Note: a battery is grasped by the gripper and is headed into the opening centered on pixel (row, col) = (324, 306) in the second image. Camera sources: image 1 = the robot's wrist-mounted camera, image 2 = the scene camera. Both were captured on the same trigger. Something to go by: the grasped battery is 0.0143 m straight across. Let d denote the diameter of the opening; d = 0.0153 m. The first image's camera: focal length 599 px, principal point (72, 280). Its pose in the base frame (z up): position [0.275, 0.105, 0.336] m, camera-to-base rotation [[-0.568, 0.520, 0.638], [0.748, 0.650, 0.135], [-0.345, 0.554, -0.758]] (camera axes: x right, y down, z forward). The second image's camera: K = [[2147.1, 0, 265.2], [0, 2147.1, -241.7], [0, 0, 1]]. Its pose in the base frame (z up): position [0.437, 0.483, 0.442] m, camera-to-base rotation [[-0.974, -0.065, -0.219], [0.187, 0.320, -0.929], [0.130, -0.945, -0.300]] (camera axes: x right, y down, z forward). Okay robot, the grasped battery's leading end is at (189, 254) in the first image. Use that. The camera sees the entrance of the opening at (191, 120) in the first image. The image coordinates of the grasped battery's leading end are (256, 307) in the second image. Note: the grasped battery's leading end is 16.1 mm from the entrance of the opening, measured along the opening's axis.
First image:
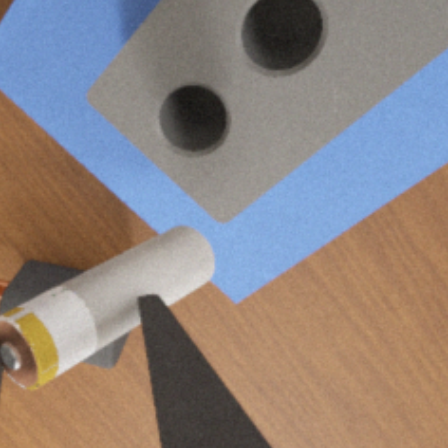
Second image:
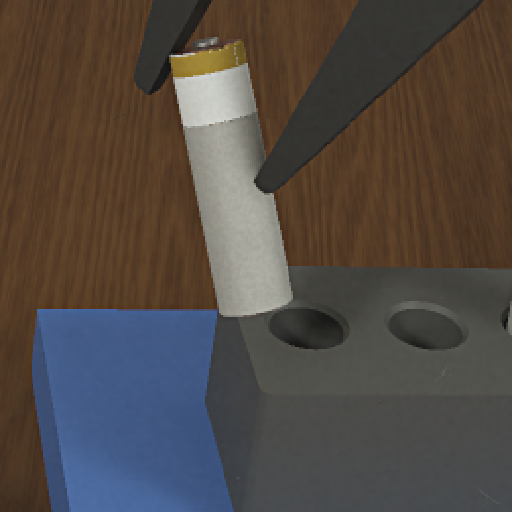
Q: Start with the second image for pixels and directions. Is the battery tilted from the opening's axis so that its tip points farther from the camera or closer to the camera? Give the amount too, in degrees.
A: Closer, 18°

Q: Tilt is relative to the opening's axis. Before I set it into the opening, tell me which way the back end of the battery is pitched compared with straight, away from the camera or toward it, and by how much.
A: Away from the camera by 18°

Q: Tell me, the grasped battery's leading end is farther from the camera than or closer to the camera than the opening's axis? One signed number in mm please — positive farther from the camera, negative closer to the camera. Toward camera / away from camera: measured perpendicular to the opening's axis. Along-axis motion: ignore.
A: -22.9

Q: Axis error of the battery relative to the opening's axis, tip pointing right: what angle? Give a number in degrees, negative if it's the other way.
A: 20

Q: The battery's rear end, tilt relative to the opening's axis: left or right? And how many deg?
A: Left, 20°
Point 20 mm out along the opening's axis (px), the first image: (171, 156)
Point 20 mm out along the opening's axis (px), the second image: (320, 236)
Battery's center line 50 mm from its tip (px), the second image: (206, 46)
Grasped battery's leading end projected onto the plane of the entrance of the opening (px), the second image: (245, 380)
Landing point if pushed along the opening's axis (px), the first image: (202, 220)
